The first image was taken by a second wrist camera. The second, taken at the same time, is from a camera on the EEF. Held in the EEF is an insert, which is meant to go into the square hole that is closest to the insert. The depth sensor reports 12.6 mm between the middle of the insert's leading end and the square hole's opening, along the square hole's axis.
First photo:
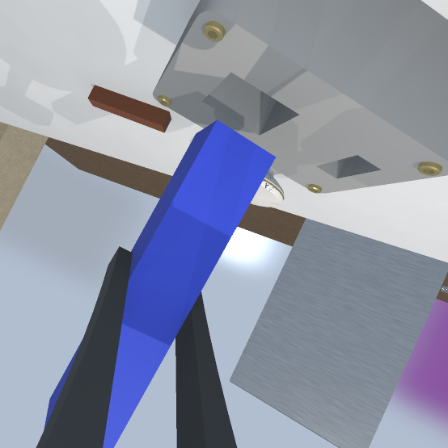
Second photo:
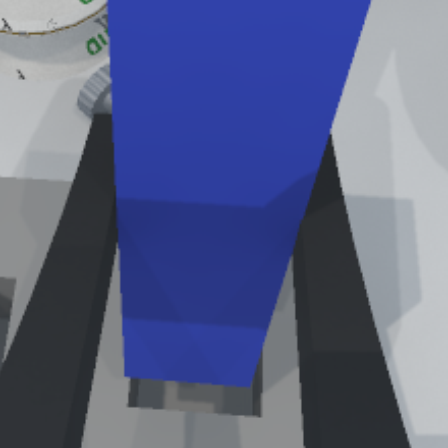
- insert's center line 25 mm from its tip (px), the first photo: (195, 211)
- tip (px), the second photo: (190, 321)
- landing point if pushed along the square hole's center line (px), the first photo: (249, 110)
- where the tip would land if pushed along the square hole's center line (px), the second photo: (190, 340)
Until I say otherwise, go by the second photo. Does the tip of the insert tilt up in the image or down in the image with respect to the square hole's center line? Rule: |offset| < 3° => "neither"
down
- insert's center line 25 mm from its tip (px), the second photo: (197, 263)
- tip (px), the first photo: (233, 144)
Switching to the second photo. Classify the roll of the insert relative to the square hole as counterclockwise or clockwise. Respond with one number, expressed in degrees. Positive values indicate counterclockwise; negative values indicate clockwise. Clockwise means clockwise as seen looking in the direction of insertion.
0
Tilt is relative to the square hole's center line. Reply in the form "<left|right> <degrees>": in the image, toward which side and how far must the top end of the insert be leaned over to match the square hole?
left 2
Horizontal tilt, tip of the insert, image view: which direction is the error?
Left
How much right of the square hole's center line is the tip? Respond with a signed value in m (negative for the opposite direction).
-0.0014
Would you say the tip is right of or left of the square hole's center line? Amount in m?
0.0014 m left
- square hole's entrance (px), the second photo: (198, 344)
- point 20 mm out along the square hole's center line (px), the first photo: (220, 162)
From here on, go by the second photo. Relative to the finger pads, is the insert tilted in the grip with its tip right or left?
left
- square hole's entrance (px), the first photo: (246, 107)
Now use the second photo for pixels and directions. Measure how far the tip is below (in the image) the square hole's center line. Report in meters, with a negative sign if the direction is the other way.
-0.0007
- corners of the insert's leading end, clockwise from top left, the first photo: (195, 133), (217, 119), (276, 157), (245, 164)
